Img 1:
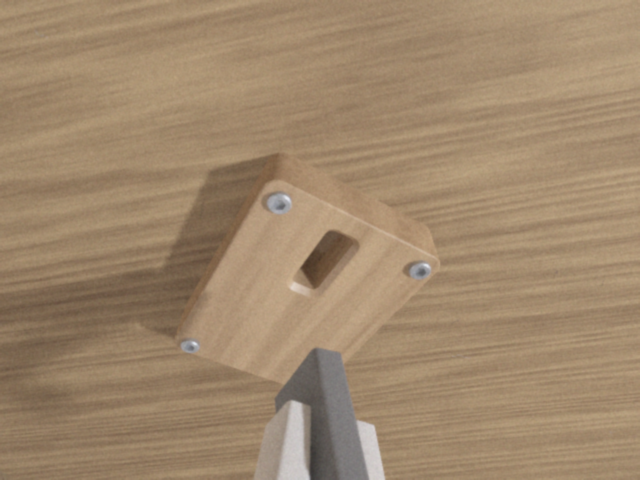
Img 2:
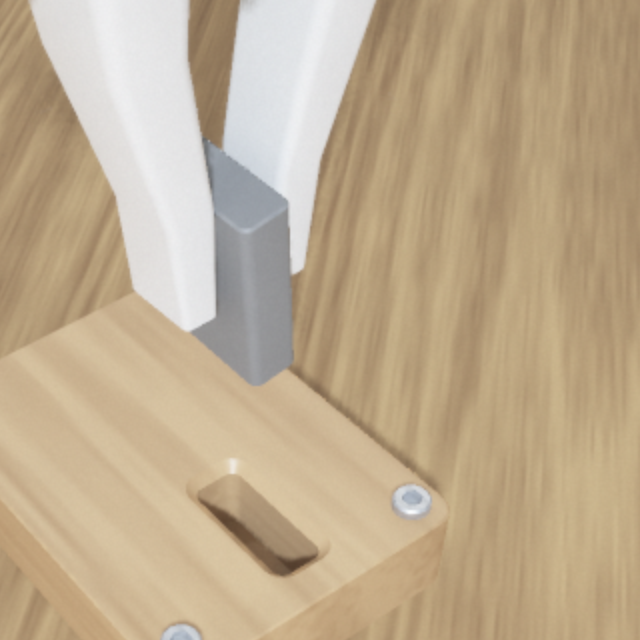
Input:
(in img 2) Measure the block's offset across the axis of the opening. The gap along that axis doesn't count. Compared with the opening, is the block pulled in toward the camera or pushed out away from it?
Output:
Pushed out

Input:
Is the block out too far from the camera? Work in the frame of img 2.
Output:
Yes

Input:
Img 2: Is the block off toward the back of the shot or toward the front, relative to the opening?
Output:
Toward the back

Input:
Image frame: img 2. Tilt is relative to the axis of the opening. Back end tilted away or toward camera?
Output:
toward

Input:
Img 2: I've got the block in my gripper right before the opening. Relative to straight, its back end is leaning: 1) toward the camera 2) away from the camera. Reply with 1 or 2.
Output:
1

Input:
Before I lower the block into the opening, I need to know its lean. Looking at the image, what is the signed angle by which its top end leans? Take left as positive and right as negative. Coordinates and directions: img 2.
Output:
3°

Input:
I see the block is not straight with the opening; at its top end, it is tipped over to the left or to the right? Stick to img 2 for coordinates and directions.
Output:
It is tipped to the left.

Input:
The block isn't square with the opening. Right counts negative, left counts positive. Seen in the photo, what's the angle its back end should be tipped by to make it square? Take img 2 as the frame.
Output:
-3°

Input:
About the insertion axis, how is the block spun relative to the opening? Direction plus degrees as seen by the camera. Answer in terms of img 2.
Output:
CCW 2°

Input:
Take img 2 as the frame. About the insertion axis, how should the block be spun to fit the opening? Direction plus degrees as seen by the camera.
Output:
CW 2°

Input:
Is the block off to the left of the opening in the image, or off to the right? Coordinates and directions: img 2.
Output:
It's off to the left.
